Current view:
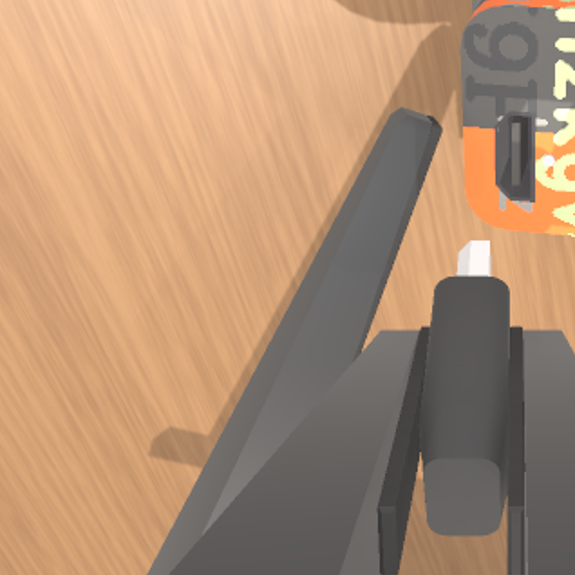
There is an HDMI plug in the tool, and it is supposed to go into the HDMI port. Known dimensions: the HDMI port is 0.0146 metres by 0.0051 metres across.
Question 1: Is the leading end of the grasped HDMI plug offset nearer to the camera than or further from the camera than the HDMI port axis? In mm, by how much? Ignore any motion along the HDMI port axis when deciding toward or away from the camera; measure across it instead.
further, 9.6 mm
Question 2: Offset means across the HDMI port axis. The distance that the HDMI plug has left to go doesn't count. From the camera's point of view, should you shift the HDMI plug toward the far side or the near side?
The near side
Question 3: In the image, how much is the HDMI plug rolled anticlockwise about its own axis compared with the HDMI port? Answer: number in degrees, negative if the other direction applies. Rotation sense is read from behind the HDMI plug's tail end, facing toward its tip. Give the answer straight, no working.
0
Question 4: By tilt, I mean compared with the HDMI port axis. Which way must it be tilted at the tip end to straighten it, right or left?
right
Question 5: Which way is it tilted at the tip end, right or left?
left
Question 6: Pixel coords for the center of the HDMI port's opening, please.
(515, 157)
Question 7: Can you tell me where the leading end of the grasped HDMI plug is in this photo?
(475, 278)
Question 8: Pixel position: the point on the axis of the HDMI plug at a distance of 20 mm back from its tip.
(469, 376)
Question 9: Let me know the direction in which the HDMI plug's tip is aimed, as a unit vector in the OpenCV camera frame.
[0.00, -0.56, 0.83]
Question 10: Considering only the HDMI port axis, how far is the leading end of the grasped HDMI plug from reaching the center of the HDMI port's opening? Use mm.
20.1 mm
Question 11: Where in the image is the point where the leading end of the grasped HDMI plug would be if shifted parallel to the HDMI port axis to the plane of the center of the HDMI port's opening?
(499, 206)
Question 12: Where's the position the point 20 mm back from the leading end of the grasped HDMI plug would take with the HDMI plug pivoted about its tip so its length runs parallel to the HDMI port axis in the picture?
(444, 370)
